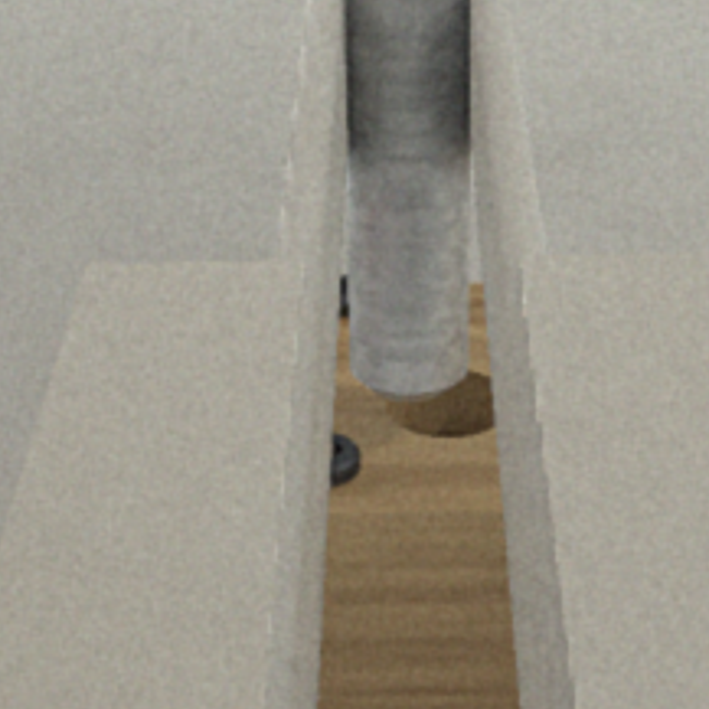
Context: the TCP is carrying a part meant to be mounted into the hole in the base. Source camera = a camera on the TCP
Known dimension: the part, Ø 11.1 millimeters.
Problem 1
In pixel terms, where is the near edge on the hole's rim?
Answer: (449, 438)
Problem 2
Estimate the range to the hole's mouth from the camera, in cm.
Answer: 18.9 cm
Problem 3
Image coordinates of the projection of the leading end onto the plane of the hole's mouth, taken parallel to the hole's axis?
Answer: (410, 433)
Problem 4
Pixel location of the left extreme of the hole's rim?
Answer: (384, 403)
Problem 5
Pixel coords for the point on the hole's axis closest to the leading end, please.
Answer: (448, 353)
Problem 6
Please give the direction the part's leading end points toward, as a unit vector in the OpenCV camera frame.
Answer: [0.00, 0.95, 0.33]
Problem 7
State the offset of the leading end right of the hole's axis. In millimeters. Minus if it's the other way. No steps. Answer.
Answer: -3.8
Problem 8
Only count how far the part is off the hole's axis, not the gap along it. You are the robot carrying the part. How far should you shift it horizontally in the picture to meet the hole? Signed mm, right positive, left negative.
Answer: +3.8 mm
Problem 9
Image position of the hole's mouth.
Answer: (448, 402)
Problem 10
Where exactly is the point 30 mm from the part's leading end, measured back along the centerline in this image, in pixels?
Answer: (408, 82)
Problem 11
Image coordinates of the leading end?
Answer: (409, 383)
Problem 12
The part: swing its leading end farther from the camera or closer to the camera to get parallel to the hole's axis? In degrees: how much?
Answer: farther, 4°
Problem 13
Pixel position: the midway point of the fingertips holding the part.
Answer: (407, 48)
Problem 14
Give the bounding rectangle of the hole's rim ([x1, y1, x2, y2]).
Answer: [385, 369, 512, 438]
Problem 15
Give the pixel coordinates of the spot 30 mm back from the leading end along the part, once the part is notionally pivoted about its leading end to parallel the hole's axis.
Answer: (403, 89)
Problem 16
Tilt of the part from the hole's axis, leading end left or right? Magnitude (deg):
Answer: left, 1°
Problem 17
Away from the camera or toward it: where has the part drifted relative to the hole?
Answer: Toward it
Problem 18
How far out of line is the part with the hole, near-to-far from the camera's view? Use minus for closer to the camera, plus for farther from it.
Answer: -5.3 mm
